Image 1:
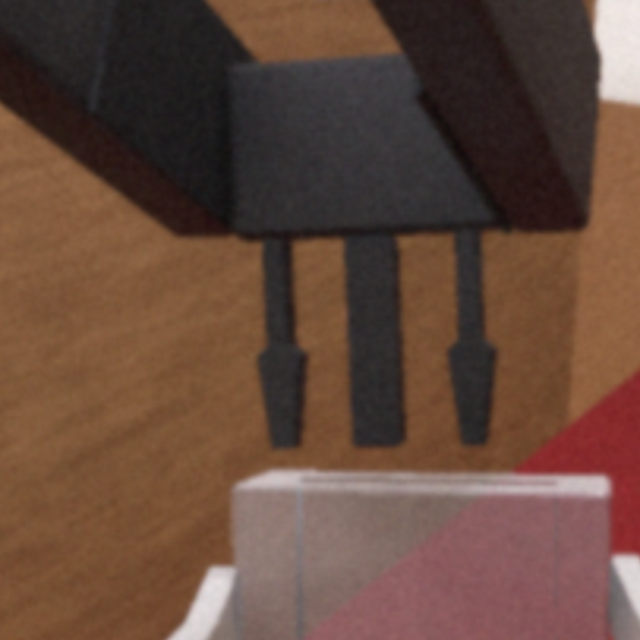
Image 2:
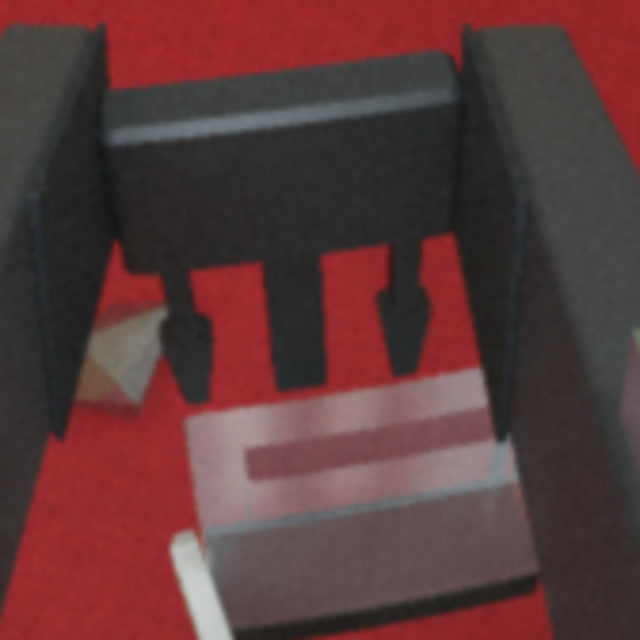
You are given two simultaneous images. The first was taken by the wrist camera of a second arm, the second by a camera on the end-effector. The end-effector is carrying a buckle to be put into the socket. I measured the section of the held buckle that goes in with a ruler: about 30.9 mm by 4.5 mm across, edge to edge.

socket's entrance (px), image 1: (427, 481)
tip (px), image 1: (380, 445)
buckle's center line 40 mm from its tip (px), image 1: (366, 127)
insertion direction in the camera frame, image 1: [0.00, 1.00, 0.08]
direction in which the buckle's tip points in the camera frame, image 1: [0.03, 0.99, 0.10]
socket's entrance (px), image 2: (377, 444)
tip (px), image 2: (299, 376)
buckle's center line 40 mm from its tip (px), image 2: (282, 150)
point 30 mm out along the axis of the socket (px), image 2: (386, 286)
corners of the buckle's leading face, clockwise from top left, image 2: (182, 376), (410, 344), (418, 374), (185, 406)
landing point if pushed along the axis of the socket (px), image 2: (300, 392)
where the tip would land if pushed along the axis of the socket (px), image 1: (380, 472)
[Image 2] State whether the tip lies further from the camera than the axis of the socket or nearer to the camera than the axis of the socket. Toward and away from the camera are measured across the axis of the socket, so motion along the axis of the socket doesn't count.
further
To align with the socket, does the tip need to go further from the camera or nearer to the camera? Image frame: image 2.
nearer
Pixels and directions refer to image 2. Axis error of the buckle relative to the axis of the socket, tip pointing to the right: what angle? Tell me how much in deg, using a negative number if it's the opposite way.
1.6
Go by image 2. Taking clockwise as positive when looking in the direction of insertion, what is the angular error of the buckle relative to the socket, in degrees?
2.3°
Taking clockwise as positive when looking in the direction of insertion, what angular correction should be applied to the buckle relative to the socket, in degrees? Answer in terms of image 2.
-2.3°
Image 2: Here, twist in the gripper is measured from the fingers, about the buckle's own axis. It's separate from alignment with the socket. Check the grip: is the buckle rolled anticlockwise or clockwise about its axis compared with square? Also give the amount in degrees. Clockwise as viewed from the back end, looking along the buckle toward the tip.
anticlockwise, 8.4°
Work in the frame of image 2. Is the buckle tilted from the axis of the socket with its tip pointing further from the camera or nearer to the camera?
further
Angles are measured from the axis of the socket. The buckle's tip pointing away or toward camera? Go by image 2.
away
